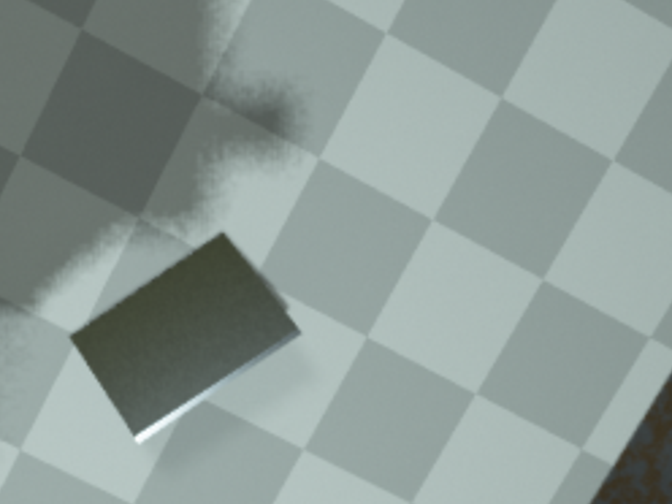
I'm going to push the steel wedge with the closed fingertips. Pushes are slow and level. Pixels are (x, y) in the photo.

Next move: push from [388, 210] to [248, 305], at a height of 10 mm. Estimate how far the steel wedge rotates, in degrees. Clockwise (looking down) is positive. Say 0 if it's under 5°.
0
